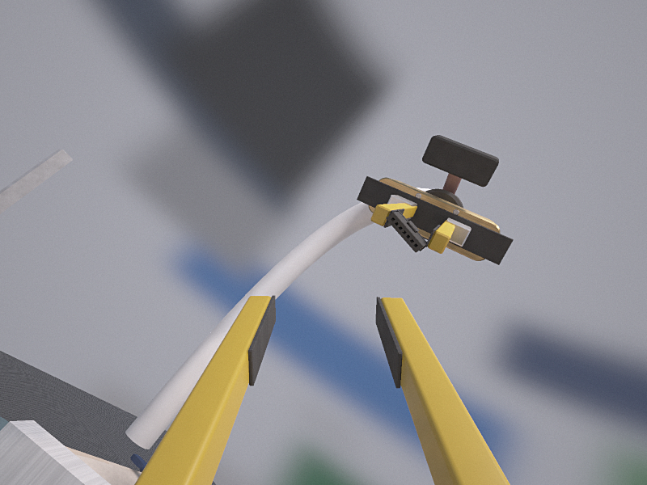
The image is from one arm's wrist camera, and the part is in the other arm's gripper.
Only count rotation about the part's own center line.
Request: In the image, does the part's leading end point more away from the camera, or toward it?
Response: toward
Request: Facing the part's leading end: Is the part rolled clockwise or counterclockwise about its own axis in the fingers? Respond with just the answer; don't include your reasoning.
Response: clockwise
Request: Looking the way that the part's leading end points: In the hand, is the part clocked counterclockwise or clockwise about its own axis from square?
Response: counterclockwise
